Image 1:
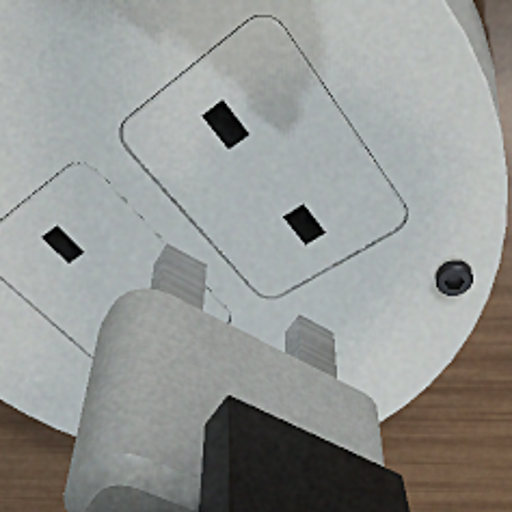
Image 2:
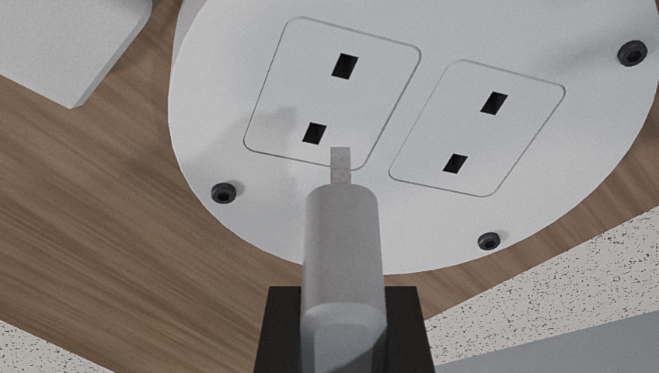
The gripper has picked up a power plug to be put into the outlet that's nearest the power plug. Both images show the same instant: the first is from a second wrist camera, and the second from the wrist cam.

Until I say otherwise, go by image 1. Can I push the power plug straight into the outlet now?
No. Tilt the power plug's tail end 6 deg left and 3 deg away from the camera, pivoting on its tip. Roll it 20 deg clockwise, as seen from its tail end. Shift the power plug 0.9 mm left and 0.5 mm away from the camera. Then slide it straight in.
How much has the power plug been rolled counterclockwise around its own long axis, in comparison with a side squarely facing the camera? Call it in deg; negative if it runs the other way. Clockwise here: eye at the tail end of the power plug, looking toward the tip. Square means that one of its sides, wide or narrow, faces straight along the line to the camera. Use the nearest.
-30
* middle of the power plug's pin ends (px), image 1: (247, 297)
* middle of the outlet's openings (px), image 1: (267, 177)
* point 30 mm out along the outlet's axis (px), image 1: (244, 284)
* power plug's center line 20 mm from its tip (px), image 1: (244, 388)
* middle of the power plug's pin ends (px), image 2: (339, 197)
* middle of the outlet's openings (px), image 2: (328, 101)
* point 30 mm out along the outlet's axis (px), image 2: (341, 187)
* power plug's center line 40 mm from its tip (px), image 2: (342, 350)
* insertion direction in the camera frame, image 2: [-0.09, -0.71, 0.70]
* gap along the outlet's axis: 33.6 mm
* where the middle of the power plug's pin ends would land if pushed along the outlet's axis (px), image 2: (325, 99)
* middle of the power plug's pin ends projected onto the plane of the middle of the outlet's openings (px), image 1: (272, 175)
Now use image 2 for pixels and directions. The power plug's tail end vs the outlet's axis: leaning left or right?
left
